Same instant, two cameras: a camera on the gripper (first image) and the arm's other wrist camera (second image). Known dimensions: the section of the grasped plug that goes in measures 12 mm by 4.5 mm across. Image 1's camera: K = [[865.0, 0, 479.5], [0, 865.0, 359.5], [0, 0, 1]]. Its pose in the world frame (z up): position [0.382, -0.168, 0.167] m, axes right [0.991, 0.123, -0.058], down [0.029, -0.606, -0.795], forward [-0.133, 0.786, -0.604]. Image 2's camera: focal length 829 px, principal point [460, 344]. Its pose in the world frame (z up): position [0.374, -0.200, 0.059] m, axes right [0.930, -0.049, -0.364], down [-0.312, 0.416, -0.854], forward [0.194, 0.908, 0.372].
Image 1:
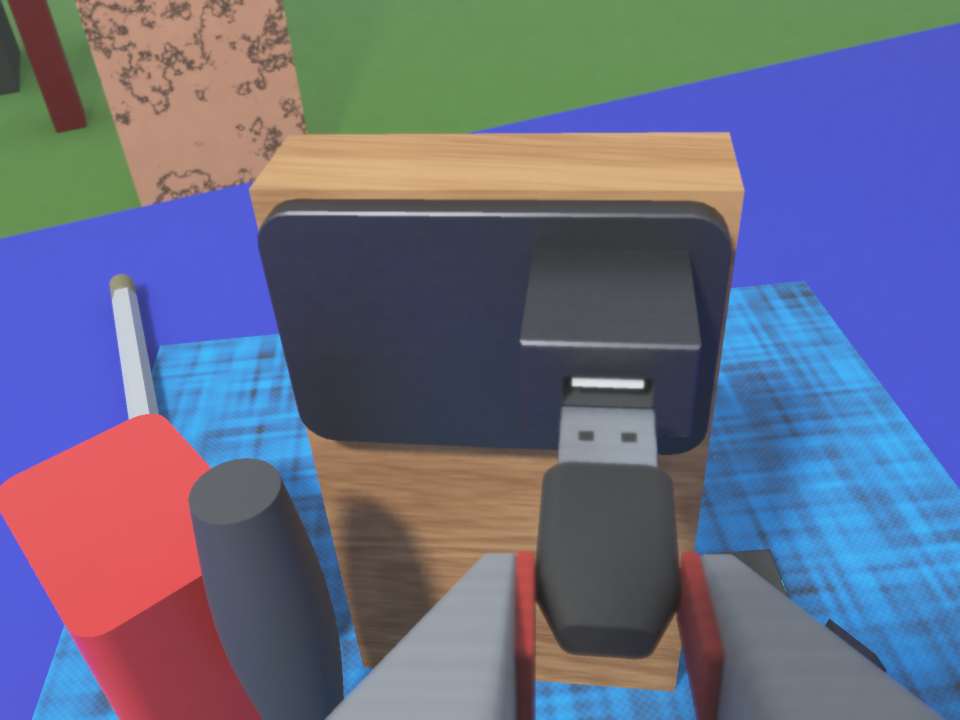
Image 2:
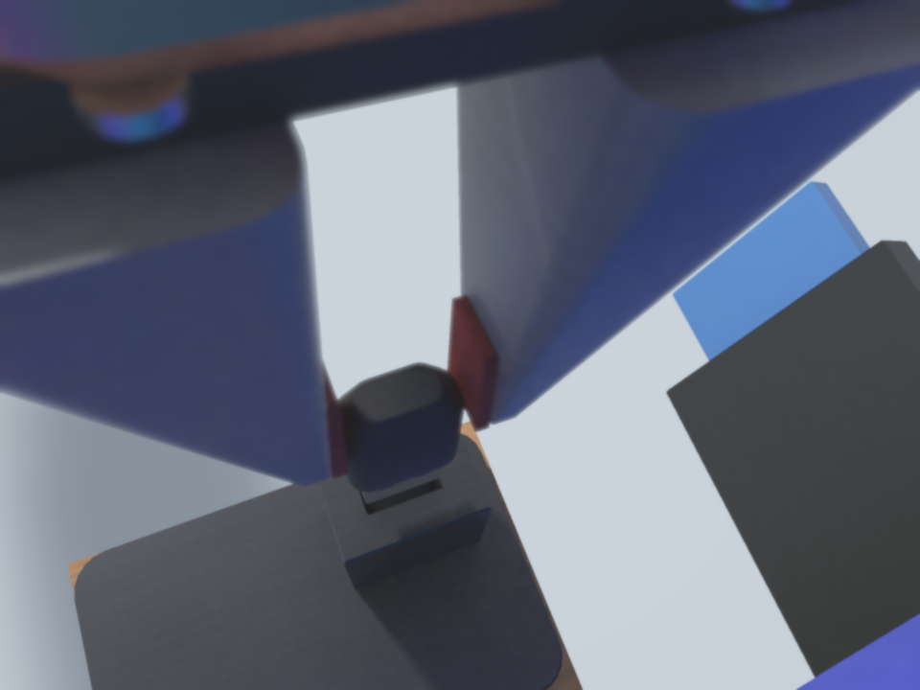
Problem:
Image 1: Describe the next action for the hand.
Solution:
It's lined up and straight, so guide it straight in.
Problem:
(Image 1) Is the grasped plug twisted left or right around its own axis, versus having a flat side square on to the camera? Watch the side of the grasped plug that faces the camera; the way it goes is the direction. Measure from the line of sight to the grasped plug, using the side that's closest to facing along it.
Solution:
Right
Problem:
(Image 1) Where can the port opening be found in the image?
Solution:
[607, 392]
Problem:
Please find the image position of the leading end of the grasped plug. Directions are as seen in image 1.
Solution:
[607, 420]
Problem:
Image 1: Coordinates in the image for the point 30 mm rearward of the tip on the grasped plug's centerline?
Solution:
[606, 610]
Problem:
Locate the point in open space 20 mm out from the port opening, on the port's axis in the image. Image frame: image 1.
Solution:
[606, 499]
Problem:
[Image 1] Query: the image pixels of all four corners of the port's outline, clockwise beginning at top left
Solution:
[561, 376], [655, 379], [652, 407], [561, 404]
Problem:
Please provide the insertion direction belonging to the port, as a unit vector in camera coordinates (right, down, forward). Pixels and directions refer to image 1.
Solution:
[0.12, -0.61, 0.79]
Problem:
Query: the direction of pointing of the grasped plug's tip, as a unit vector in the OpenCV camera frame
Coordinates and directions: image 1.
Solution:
[0.12, -0.61, 0.79]
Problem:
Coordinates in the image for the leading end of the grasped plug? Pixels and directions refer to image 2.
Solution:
[400, 476]
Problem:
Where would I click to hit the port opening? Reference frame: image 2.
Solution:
[401, 486]
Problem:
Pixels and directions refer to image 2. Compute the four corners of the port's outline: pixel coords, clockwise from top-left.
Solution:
[357, 485], [433, 458], [444, 487], [367, 515]
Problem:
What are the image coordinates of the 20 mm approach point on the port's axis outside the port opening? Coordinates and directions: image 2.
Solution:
[398, 446]
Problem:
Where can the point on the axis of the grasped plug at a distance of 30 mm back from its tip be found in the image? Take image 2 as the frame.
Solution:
[397, 403]
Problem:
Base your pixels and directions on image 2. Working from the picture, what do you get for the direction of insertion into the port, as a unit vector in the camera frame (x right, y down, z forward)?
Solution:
[-0.05, 0.42, 0.91]
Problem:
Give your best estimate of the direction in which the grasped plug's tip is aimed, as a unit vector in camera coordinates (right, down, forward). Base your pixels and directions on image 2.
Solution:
[-0.05, 0.42, 0.91]
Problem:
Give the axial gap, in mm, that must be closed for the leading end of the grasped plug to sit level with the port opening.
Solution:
6 mm
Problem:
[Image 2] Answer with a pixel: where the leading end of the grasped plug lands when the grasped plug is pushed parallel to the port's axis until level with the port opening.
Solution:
[401, 486]
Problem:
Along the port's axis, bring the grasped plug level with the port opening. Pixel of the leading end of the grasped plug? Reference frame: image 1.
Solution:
[607, 392]
